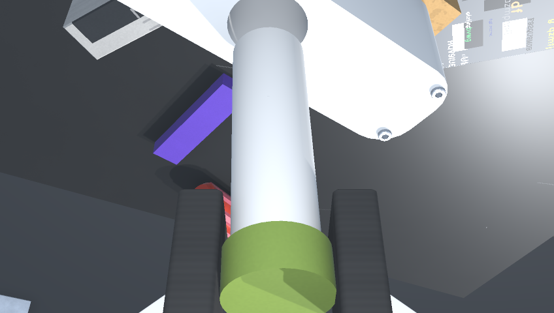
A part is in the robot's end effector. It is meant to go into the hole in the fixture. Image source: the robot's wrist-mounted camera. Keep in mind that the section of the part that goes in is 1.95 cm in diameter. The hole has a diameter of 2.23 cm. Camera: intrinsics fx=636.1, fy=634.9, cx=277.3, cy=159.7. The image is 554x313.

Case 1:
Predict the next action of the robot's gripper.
Tilt the part's rear end 2° to the left, pivoting on its tip. Move the part 5.7 mm toward the viewer. Then slide it straight in.

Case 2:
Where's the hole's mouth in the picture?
(267, 26)

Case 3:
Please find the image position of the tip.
(268, 53)

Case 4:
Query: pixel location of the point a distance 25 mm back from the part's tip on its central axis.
(270, 117)

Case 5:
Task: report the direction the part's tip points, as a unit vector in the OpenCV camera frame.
[-0.04, -0.75, 0.65]

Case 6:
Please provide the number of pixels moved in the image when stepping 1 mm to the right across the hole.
3.6

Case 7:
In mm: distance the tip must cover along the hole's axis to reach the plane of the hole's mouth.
4.9 mm

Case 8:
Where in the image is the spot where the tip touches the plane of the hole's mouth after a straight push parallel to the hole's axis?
(268, 42)

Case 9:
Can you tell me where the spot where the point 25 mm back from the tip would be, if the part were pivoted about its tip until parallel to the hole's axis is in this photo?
(267, 117)
